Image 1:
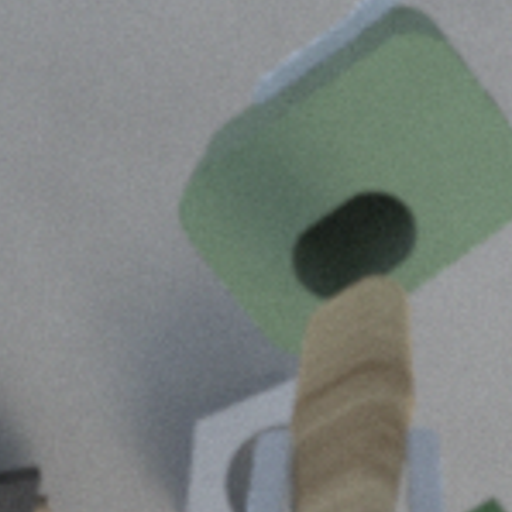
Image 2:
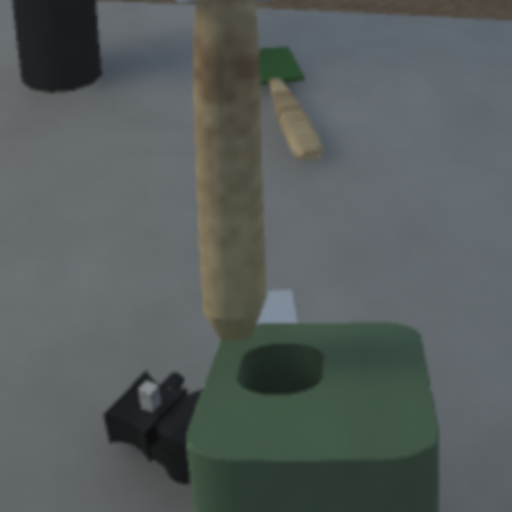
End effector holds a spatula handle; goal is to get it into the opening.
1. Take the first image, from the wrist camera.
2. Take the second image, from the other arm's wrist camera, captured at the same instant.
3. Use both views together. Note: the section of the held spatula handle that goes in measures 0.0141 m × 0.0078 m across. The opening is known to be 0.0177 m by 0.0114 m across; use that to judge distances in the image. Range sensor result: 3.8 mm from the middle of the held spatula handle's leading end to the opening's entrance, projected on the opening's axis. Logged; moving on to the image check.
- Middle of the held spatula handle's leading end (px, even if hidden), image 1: (358, 308)
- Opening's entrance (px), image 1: (354, 246)
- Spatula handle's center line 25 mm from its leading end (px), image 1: (354, 376)
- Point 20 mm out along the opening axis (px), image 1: (355, 288)
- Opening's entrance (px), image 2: (281, 367)
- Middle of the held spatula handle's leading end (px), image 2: (237, 330)
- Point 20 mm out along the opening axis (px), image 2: (274, 226)
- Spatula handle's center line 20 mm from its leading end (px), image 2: (230, 189)
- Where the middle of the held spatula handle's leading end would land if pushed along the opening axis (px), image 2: (239, 355)
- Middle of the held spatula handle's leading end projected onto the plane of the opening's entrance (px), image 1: (358, 299)
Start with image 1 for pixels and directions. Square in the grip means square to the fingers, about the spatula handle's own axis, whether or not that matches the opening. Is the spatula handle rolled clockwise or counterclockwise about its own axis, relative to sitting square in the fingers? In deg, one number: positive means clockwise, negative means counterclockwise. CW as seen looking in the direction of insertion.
-32
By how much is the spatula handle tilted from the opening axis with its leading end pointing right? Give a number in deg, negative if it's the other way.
+2
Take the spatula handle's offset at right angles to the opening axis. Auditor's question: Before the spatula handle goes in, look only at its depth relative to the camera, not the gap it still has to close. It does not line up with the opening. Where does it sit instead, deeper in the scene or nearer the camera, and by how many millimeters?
Deeper in the scene, 7.4 mm
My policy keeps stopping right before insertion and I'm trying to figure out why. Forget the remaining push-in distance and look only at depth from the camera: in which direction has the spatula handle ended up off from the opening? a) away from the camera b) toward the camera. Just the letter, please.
a
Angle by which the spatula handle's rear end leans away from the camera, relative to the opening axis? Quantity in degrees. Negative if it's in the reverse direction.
+1
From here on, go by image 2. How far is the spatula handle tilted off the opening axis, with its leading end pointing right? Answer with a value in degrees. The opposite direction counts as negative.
0
